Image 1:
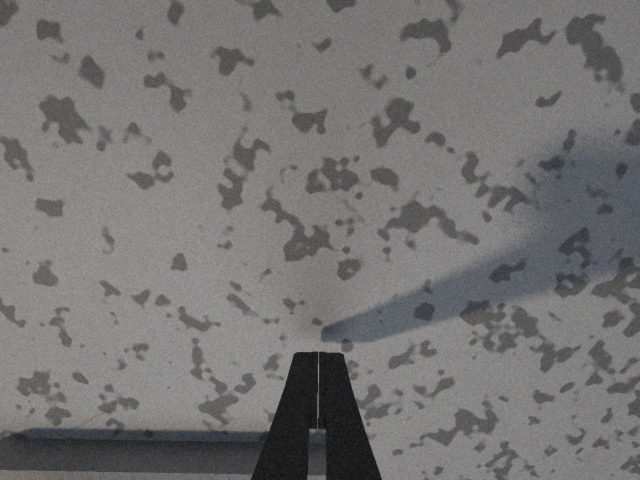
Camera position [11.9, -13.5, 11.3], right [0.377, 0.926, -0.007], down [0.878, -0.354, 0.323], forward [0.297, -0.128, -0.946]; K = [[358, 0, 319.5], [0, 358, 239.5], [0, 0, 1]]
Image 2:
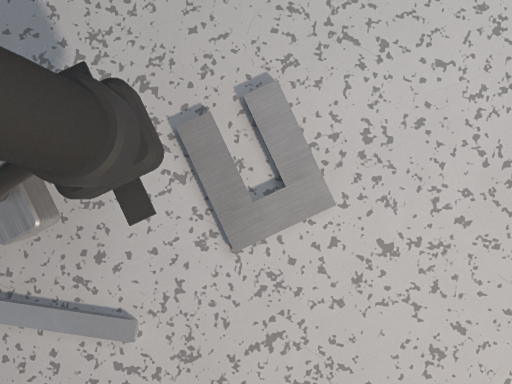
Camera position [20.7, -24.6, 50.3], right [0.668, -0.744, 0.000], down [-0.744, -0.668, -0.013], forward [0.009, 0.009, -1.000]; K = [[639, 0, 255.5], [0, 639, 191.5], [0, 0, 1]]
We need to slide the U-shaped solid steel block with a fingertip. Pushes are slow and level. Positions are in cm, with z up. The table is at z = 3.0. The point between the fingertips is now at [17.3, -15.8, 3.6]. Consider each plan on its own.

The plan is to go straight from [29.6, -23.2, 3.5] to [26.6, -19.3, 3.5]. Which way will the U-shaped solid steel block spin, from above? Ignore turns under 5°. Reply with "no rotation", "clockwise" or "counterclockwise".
counterclockwise

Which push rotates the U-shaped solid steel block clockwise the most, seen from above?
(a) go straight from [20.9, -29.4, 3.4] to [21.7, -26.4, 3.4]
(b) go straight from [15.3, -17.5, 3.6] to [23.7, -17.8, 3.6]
(b)

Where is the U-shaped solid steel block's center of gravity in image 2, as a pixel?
[258, 171]

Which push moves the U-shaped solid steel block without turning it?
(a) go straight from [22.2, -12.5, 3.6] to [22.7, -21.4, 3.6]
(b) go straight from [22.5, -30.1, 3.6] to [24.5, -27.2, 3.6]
(a)

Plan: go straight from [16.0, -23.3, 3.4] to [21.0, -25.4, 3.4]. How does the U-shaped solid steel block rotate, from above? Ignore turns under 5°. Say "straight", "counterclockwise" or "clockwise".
counterclockwise

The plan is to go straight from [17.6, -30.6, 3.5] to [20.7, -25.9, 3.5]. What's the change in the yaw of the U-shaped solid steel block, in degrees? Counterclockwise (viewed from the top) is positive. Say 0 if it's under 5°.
0

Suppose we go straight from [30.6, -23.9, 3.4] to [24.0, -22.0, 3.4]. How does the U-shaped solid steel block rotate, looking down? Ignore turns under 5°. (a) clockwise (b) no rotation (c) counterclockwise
c

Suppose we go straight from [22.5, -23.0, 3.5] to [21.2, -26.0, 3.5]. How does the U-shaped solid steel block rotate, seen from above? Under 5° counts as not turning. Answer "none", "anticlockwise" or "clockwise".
none

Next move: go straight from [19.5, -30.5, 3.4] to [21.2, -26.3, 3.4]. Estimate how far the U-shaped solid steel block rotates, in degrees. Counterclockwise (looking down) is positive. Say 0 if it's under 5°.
0

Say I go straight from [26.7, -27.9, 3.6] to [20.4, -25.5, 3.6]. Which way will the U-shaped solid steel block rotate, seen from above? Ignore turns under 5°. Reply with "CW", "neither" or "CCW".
CW

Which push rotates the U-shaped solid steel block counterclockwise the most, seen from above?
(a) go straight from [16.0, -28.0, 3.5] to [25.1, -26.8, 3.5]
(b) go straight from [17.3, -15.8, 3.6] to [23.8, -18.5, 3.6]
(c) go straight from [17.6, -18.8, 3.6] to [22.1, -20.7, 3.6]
(a)

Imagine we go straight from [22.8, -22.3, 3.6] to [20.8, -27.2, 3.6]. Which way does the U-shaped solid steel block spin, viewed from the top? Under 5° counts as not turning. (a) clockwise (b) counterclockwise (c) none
c

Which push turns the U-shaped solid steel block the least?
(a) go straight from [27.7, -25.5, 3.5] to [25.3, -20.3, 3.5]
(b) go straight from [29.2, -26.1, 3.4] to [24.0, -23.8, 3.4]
(b)
